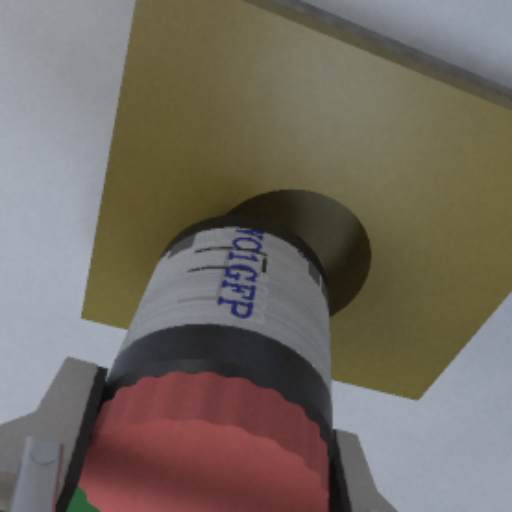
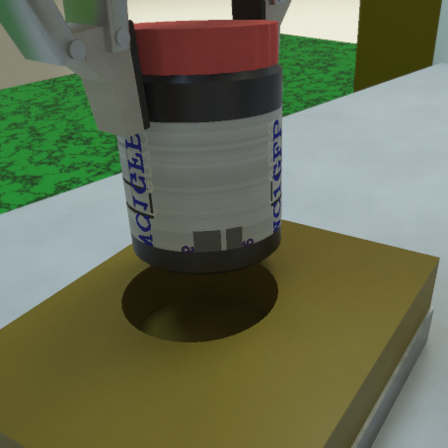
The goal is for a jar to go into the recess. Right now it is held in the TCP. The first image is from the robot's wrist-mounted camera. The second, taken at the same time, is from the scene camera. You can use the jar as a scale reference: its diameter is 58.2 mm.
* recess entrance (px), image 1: (287,266)
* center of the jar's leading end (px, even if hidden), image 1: (241,287)
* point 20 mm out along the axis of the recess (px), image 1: (291,300)
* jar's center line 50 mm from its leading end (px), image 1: (220,400)
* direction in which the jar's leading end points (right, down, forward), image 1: [0.09, -0.62, 0.78]
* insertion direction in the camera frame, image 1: [-0.01, -0.62, 0.78]
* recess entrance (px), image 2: (200,291)
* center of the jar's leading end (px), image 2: (207,243)
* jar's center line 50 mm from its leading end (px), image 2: (198,112)
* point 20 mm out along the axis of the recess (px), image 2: (195,246)
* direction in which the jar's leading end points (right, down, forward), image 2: [0.02, 0.87, 0.50]
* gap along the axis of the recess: 12.0 mm
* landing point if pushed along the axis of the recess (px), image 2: (210,269)
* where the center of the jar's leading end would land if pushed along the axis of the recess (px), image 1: (242,267)
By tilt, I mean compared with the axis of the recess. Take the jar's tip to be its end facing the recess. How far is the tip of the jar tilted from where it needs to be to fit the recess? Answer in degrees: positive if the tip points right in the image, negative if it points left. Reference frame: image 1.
+6°
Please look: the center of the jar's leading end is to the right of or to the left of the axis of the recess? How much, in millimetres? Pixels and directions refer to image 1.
left, 16.4 mm
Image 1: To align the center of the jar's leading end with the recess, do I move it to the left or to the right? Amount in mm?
right, 16.4 mm
